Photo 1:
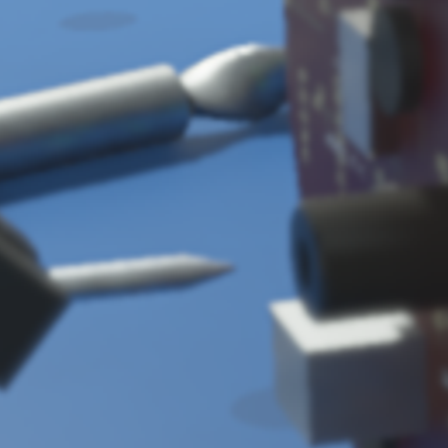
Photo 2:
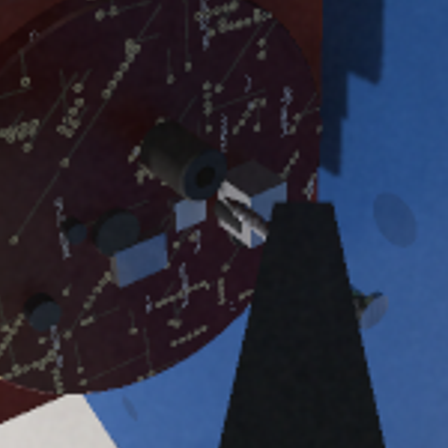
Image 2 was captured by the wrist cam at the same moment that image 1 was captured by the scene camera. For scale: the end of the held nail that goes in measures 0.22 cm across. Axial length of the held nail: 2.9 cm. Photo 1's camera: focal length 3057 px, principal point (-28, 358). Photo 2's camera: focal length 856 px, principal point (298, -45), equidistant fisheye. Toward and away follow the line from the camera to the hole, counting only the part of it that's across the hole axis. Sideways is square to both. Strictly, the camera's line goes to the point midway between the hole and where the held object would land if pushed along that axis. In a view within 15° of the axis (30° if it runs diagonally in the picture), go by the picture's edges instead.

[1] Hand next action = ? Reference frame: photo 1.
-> Tilt the held nail's back end 3 degrees to the near side, pivoting on its tip. Move the held nail 1.1 mm to the near side. Then guide it straight in.
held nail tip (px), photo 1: (235, 268)
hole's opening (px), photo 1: (304, 263)
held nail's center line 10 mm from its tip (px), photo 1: (87, 284)
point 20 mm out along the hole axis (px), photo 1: (11, 300)
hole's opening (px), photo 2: (205, 177)
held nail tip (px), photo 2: (224, 197)
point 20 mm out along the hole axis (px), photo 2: (297, 242)
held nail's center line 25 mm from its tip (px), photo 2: (349, 294)
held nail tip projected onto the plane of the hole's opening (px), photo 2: (206, 183)
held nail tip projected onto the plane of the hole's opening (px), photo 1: (299, 259)
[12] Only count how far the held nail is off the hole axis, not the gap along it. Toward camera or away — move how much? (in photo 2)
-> 0.9 mm toward the camera.
